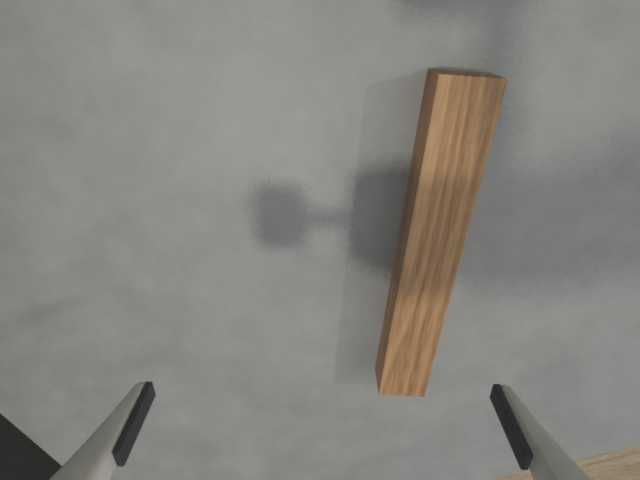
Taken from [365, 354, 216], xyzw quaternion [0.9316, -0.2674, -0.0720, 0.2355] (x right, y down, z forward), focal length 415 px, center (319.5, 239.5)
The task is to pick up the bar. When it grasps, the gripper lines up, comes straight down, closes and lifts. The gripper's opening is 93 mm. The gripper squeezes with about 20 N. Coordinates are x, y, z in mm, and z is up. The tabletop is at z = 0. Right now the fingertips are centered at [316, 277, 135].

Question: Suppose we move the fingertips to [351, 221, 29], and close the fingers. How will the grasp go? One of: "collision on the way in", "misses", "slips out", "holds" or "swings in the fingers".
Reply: misses
